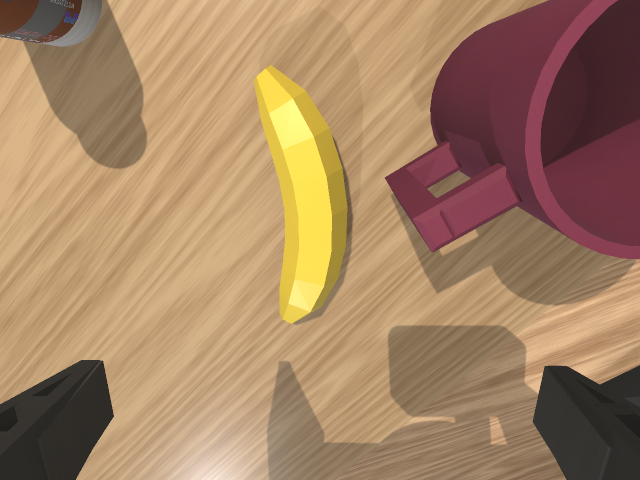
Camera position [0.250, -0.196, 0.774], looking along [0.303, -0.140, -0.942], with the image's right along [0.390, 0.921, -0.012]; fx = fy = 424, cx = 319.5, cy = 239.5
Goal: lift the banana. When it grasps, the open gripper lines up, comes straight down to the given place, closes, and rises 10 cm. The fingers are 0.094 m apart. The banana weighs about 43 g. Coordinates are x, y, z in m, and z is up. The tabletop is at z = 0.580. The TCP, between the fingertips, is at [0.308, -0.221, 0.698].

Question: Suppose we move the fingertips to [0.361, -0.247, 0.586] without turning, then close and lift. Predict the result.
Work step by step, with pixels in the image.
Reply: Open fingertips: [226, 340] and [409, 342]
Their height above the table: 0.006 m
Way in: clear.
Between the pads: nothing. They close 0.004 m to the side of it.
Answer: The fingers miss it, and close on air.

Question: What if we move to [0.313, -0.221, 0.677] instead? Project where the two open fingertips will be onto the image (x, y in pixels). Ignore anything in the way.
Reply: [156, 354] and [506, 358]

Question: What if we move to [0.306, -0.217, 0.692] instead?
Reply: [129, 363] and [538, 368]

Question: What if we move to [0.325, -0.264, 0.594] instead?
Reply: [155, 300] and [352, 302]

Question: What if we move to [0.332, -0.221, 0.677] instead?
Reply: [190, 406] and [523, 410]
